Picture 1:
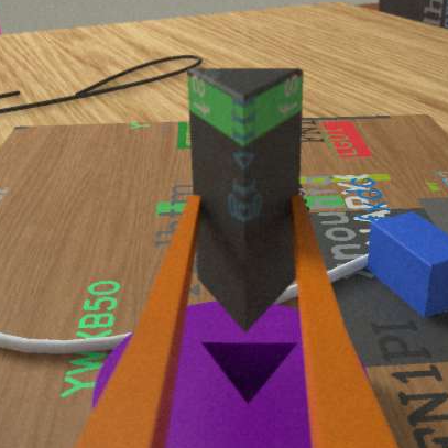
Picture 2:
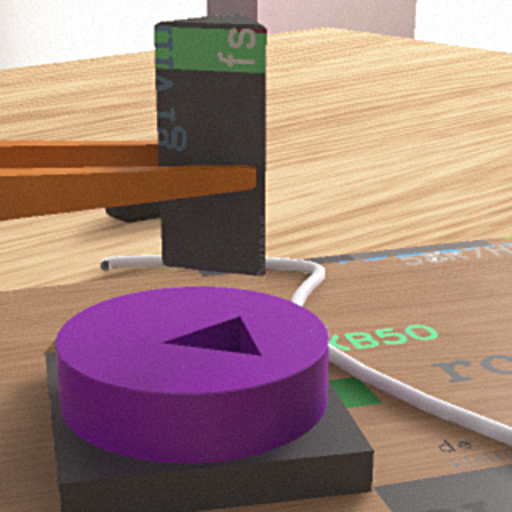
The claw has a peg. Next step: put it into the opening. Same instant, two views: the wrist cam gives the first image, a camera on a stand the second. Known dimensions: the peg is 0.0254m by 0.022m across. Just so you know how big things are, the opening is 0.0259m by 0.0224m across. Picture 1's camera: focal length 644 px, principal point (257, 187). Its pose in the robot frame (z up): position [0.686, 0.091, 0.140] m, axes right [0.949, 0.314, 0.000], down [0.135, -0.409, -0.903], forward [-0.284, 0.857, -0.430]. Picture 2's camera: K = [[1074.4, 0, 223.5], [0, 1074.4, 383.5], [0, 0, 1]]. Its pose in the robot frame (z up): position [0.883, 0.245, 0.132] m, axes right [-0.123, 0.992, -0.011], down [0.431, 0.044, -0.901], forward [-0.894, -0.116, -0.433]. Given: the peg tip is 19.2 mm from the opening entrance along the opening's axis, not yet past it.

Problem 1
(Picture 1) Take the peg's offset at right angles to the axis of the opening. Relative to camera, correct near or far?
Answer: Near
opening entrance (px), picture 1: (249, 361)
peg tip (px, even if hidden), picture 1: (246, 297)
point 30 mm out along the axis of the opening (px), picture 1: (248, 261)
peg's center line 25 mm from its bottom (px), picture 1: (245, 206)
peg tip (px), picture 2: (223, 262)
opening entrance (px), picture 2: (221, 337)
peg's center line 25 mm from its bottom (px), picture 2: (221, 158)
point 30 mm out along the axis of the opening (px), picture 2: (219, 219)
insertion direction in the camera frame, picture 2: [0.01, 0.90, 0.43]
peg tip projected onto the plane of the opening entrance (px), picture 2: (224, 336)
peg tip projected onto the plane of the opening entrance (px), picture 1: (247, 359)
